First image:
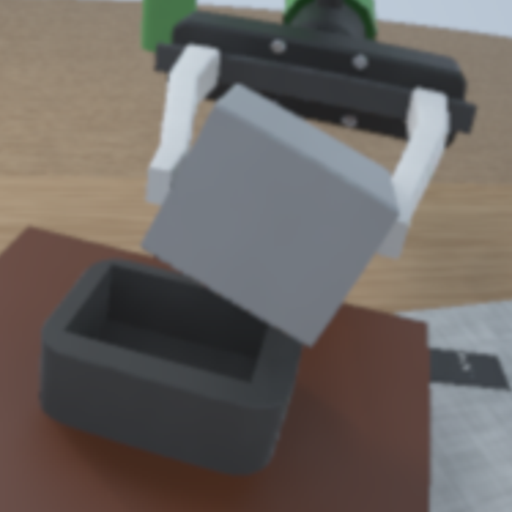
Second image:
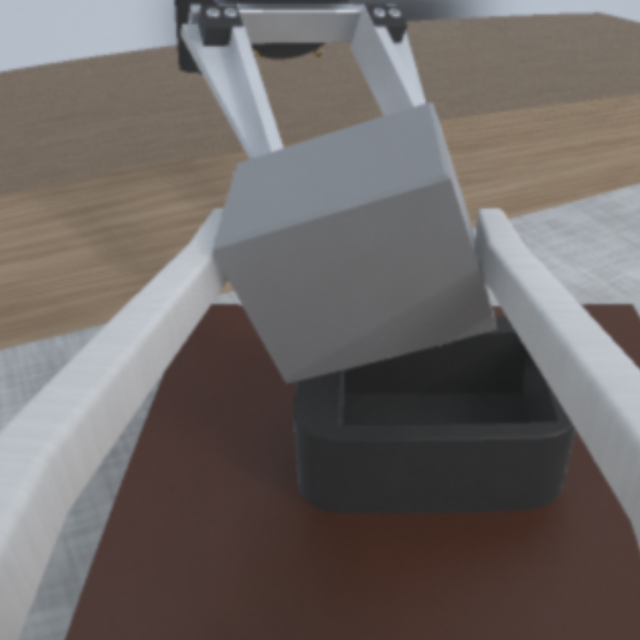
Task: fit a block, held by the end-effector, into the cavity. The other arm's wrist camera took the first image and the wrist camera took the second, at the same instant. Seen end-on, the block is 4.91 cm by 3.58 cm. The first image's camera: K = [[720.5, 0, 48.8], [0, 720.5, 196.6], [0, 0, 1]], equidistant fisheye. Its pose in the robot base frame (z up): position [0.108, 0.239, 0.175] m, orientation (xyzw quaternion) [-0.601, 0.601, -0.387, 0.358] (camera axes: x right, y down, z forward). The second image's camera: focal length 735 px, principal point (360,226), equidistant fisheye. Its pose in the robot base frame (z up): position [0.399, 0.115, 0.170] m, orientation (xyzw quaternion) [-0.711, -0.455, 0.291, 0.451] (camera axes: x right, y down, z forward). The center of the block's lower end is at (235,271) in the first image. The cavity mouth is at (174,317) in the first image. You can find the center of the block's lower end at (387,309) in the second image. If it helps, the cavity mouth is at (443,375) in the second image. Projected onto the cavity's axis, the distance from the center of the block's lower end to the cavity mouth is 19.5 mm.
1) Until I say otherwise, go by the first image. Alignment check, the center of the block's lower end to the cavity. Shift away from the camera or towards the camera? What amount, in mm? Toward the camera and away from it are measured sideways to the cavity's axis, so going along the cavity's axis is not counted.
2.3 mm away
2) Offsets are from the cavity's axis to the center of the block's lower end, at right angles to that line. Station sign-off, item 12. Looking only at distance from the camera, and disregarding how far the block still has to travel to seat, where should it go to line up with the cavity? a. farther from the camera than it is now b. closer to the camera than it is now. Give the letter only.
a
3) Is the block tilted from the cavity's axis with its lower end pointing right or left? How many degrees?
20 degrees left
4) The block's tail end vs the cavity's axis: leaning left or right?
right
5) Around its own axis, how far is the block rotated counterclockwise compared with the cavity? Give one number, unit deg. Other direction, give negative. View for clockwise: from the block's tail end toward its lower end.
0
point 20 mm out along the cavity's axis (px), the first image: (184,257)
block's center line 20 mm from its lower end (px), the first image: (273,210)
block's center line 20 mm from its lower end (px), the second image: (360,244)
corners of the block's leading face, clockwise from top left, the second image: (300,291), (473,243), (493,330), (291,382)
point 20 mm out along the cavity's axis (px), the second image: (447,308)
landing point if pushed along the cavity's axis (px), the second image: (386,374)
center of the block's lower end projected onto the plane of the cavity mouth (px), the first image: (223,331)
